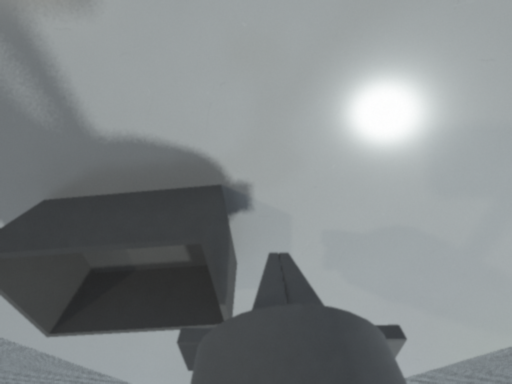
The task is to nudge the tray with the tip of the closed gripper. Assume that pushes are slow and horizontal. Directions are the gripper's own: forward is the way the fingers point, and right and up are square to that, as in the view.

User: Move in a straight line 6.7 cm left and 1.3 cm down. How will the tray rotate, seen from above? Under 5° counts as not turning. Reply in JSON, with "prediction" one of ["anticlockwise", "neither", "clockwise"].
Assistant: {"prediction": "neither"}

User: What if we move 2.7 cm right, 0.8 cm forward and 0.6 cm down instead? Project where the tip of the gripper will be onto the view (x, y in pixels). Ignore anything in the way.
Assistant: [319, 255]

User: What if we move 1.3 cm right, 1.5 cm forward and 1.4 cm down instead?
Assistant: [295, 257]
